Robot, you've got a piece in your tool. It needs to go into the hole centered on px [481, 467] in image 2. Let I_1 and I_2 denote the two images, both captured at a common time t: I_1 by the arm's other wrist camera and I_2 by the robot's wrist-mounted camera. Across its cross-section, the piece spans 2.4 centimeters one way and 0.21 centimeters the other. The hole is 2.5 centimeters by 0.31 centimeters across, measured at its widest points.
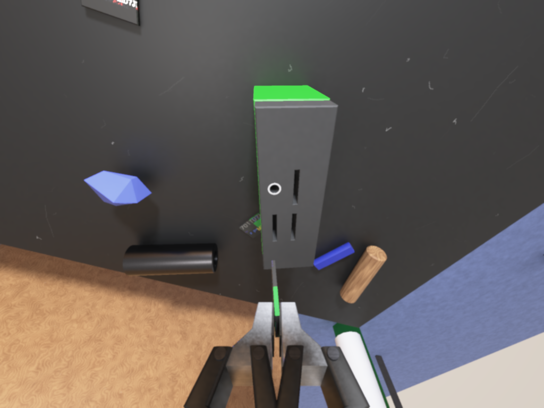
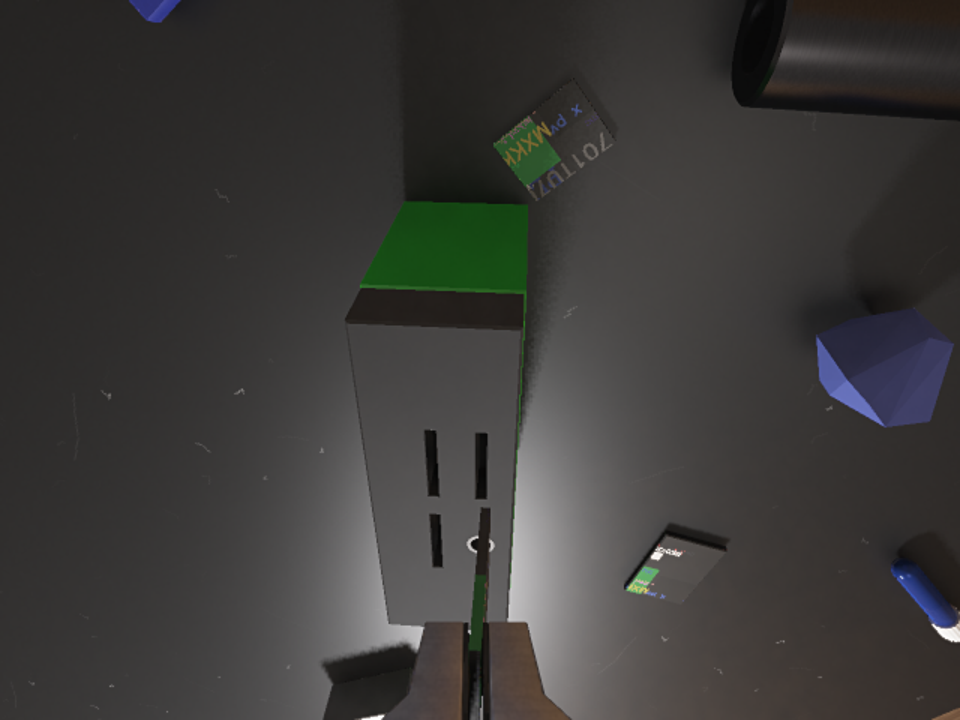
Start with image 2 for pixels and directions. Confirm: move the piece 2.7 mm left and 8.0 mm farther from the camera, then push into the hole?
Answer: Yes. It's already straight, so go ahead.
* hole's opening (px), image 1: [274, 228]
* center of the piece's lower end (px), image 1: [273, 272]
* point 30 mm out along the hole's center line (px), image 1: [278, 261]
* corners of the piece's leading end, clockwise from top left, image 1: [271, 260], [275, 260], [275, 283], [271, 284]
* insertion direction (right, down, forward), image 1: [-0.08, -0.58, 0.81]
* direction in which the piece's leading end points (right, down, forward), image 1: [-0.07, -0.60, 0.80]
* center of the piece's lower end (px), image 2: [485, 544]
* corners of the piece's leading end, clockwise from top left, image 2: [480, 506], [490, 507], [489, 579], [480, 578]
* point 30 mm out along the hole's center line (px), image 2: [472, 558]
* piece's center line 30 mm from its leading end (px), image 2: [475, 677]
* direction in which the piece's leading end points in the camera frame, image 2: [0.07, -0.53, 0.84]
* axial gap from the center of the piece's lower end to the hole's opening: 32.0 mm
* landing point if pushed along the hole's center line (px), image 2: [493, 447]
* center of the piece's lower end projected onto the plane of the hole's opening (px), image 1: [270, 236]

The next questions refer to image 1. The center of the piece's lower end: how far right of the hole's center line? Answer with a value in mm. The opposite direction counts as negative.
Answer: -3.6
